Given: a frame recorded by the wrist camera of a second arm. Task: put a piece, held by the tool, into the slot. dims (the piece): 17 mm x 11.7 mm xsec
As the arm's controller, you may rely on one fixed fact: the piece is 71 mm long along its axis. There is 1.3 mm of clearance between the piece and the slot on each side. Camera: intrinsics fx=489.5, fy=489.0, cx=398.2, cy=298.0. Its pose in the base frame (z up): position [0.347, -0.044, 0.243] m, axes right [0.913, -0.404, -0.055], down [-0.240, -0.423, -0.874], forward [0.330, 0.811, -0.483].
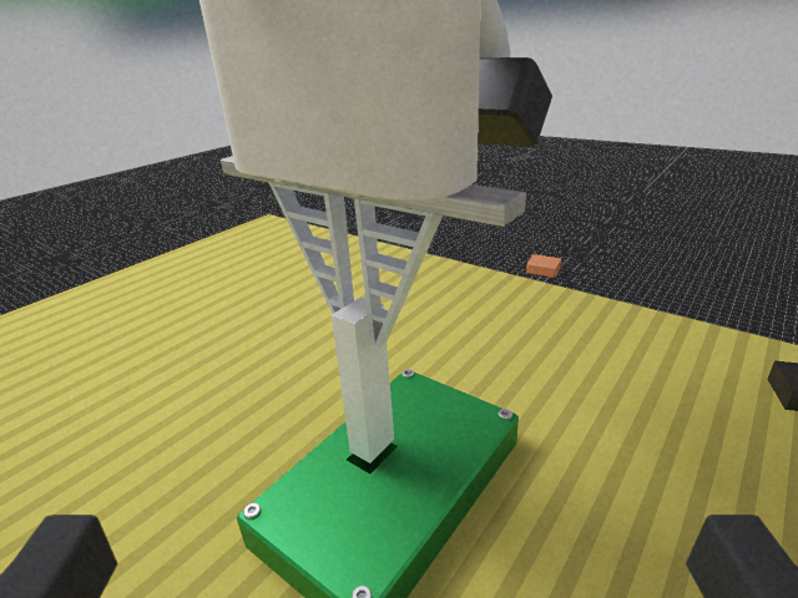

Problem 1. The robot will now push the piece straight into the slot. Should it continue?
Yes. It's lined up and straight, so guide it straight in.

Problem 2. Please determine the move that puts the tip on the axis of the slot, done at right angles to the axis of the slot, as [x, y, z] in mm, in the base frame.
[-0.7, -0.4, 0.0]

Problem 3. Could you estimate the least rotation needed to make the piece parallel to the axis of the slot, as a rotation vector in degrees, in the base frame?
[0, 0, 0]

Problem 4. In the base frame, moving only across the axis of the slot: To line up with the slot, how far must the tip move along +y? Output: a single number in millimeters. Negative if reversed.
-0.4

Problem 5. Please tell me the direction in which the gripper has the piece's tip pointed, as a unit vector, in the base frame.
[0.00, 0.00, -1.00]
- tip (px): (372, 445)
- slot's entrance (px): (372, 452)
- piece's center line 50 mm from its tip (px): (362, 354)
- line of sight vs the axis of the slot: 44°
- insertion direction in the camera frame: [0.06, 0.87, 0.48]
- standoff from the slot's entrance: 3.7 mm
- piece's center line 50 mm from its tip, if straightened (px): (362, 354)
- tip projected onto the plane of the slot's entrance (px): (373, 451)
